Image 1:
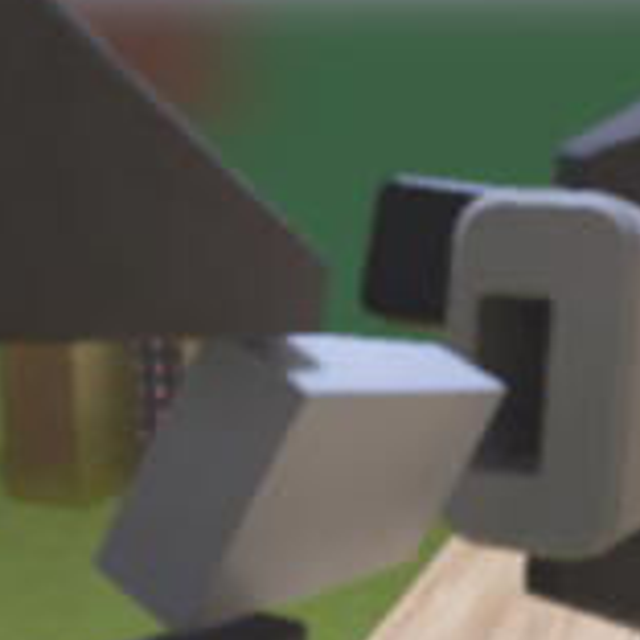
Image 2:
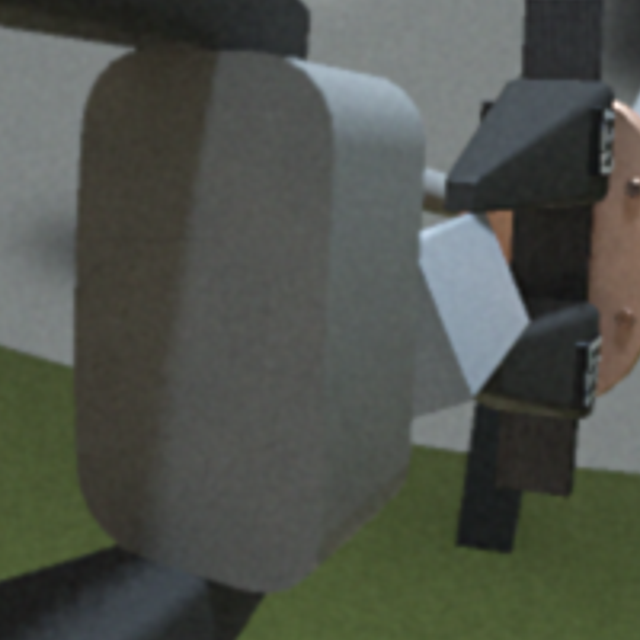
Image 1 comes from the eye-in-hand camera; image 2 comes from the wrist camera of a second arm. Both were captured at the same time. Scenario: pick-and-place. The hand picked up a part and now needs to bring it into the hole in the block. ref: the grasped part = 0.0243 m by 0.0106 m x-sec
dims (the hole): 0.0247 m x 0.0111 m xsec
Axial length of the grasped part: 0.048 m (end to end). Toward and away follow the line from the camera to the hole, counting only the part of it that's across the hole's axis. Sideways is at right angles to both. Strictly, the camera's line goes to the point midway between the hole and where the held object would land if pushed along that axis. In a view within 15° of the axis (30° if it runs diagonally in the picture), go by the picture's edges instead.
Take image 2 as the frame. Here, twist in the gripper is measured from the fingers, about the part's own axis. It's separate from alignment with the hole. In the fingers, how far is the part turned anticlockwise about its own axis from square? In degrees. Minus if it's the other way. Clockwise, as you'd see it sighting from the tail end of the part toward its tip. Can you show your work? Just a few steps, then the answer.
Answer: Across its tip, its midline runs from [378, 254] to [440, 410]
Square in the fingers, that would run from [412, 249] to [406, 412]
So it's rolled about 25° clockwise
Answer: -25

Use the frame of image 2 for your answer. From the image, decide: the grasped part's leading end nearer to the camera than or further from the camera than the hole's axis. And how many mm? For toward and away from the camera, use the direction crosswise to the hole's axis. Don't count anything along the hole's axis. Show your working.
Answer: Image 2: tip at [409, 333], hole at [336, 310]
Image 1: tip at [421, 453], hole at [505, 384]
Let g be the gap along the axis, d the offset away from image 2's camera, and s the offset downward in image 2
s ≈ 6.5 mm
In image 2 it looks 8.3 mm out along the axis: 0.45 g - 0.89 d + 0.06 s = 8.3
In image 1 it looks 7.3 mm across the axis (down is positive): 0.66 d + 0.75 s = 7.3
Solving: g = 24.8 mm, d = 3.7 mm
Answer: 3.7 mm further

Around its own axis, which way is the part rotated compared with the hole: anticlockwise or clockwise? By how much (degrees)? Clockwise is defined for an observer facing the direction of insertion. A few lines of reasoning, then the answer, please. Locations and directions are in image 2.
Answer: Across its tip, its midline runs from [378, 254] to [440, 410]
Matched to the hole, that would run from [412, 249] to [406, 412]
So it's rolled about 24° clockwise
Answer: 24° clockwise

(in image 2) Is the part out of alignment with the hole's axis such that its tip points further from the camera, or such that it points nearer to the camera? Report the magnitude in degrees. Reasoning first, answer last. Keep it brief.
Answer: Tip at [409, 333]
30 mm back along its center line: [459, 293]
If it were straight, that would be at [469, 300]
The difference has a component of 5.2 px further from the camera
At about 5.48 px/mm, that's 5.2 / 5.48 = 0.9 mm
Its tail end leans asin(0.9 / 30) = 2° that way, so its tip points nearer to the camera
Answer: 2° nearer

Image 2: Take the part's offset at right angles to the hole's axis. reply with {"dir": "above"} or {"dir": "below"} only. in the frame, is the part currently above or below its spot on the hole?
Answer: {"dir": "below"}

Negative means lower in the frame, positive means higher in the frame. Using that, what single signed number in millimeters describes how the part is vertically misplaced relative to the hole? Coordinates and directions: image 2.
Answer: -6.5 mm
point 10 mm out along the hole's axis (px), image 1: [477, 387]
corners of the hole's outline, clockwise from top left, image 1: [475, 292], [550, 297], [536, 477], [462, 467]
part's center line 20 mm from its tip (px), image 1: [346, 464]
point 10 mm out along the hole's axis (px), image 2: [370, 297]
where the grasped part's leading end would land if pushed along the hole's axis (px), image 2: [335, 372]
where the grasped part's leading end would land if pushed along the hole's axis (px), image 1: [500, 437]

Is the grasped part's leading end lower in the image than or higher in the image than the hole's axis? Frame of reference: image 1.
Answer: lower

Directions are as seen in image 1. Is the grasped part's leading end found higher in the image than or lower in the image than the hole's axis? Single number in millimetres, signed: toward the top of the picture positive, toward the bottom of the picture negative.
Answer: -7.2
